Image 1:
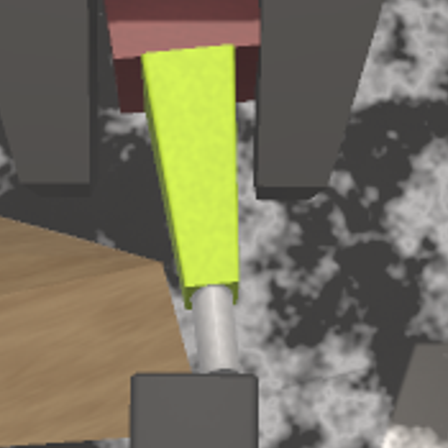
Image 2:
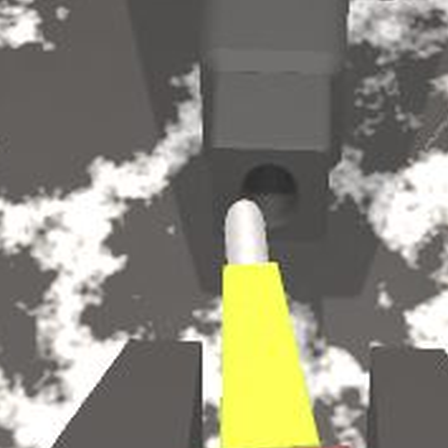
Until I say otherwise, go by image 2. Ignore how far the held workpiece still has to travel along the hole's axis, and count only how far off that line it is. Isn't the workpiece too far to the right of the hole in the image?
No
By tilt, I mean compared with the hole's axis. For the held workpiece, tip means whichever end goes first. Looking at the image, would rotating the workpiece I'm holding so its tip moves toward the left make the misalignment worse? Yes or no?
Yes
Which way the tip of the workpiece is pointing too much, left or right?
It points too much to the left.
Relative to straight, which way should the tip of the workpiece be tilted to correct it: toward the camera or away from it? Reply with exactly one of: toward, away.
toward
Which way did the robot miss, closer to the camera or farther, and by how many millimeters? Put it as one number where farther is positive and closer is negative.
+2 mm
